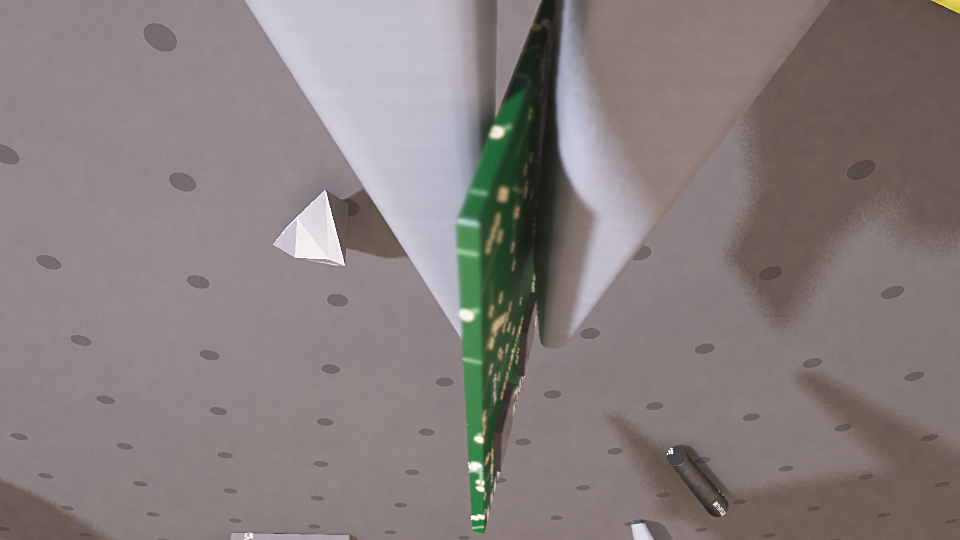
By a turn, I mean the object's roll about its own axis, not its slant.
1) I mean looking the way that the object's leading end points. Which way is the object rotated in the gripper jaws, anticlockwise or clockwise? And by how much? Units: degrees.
Clockwise, 14 degrees
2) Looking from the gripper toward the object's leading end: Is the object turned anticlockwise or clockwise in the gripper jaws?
Clockwise
